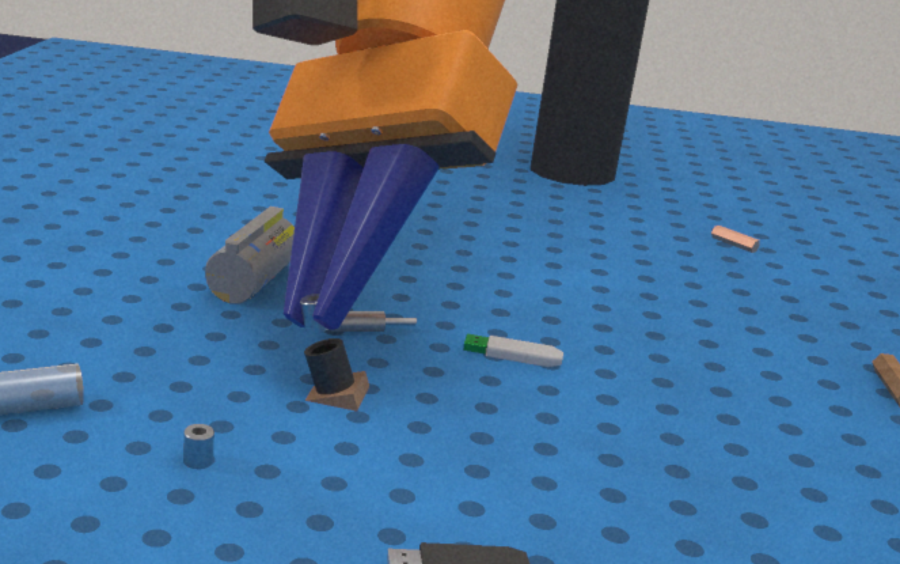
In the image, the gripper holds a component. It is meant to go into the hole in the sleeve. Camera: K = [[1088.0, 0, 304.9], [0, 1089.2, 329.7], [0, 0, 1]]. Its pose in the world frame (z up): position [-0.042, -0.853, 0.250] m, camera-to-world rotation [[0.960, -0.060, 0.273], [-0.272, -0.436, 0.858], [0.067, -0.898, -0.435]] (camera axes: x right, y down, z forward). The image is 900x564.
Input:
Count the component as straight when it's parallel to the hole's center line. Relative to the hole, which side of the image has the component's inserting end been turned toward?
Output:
Left
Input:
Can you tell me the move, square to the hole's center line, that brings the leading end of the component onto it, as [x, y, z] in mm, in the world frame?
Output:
[-0.6, -0.4, -0.1]
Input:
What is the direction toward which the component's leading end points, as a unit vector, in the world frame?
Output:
[0.22, -0.12, -0.97]
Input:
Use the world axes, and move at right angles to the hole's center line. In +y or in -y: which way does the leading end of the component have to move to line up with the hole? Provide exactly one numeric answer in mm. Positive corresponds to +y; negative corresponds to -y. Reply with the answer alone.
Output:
-0.4
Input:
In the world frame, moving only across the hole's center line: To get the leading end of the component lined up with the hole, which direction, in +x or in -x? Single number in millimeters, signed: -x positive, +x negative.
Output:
0.6
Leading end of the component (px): (318, 327)
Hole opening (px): (323, 346)
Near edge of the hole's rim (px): (324, 351)
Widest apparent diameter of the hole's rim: 27 px
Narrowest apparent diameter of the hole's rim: 9 px
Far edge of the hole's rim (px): (322, 342)
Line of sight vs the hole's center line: 70 degrees
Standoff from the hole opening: 9.7 mm
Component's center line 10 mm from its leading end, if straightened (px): (312, 307)
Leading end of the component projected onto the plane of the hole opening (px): (324, 346)
